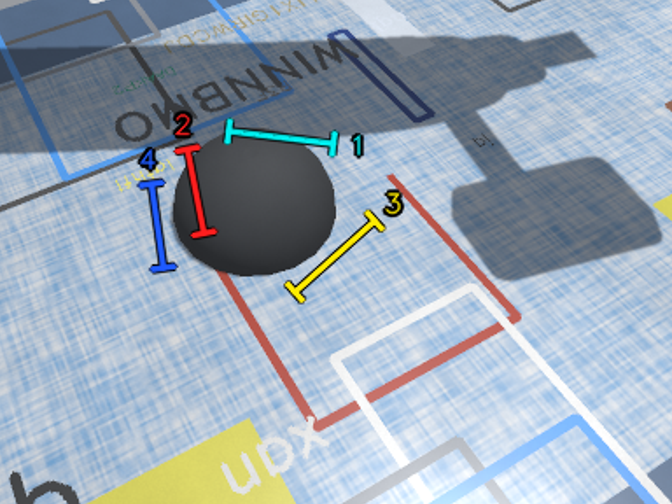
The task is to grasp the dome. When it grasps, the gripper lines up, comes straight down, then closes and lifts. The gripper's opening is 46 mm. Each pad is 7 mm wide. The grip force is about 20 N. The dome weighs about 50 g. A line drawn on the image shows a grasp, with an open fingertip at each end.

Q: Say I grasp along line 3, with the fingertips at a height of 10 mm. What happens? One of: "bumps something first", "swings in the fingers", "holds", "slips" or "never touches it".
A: never touches it
